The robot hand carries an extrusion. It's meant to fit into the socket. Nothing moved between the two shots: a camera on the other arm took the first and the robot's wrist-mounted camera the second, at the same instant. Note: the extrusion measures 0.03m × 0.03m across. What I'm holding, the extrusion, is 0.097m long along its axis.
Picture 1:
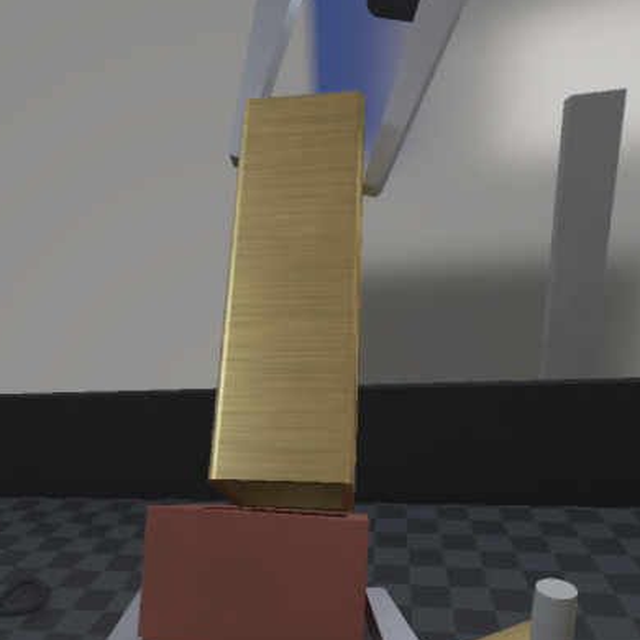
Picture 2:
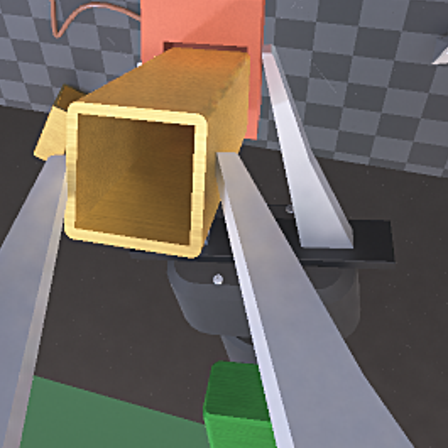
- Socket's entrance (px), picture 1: [279, 511]
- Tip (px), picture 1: [286, 496]
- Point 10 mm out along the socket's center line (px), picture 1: [282, 467]
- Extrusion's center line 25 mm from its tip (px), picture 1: [292, 392]
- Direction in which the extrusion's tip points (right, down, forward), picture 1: [-0.07, 0.96, -0.26]
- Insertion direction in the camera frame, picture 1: [-0.06, 1.00, -0.06]
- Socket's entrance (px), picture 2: [204, 83]
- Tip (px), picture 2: [207, 90]
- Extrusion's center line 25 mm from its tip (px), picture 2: [194, 105]
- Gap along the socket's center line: 4 mm
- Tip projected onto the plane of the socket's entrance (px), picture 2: [208, 86]
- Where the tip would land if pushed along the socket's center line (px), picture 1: [285, 512]
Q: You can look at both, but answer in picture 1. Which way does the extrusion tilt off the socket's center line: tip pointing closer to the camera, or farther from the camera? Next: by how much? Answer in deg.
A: 12° closer
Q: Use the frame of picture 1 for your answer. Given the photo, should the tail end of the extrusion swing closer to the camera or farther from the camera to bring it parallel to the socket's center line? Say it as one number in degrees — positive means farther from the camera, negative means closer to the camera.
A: -12
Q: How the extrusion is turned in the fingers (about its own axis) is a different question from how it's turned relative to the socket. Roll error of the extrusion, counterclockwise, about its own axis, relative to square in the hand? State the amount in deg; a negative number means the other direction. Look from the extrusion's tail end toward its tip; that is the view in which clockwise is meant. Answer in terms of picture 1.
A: -3
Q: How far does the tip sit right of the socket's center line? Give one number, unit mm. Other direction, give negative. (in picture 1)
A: 1
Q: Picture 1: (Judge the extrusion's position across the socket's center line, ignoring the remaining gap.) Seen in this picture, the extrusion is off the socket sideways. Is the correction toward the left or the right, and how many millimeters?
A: Toward the left, 1 mm
